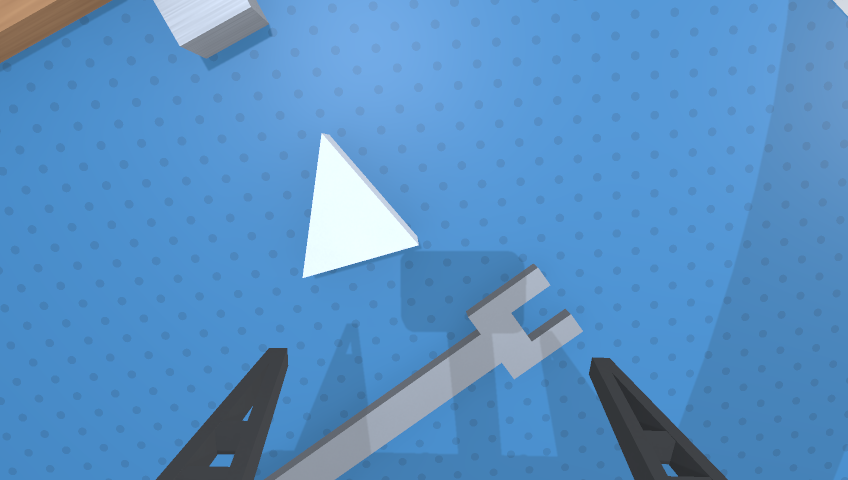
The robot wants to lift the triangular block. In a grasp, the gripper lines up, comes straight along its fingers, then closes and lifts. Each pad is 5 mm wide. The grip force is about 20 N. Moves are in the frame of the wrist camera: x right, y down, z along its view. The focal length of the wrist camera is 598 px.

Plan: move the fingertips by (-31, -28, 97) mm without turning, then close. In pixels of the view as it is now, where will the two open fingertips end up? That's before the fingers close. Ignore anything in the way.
(263, 232) and (438, 239)

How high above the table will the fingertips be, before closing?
5 mm

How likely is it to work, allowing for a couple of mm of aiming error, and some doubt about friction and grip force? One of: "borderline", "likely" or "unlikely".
likely

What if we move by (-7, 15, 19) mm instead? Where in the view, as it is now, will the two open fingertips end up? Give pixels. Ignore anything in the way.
(276, 400) and (541, 407)

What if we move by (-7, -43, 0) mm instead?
(258, 161) and (561, 173)

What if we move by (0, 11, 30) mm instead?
(312, 375) and (560, 381)

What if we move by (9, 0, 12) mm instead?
(338, 347) and (615, 355)

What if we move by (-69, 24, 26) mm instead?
(47, 429) and (304, 435)

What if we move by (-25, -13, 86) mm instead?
(272, 275) and (456, 281)
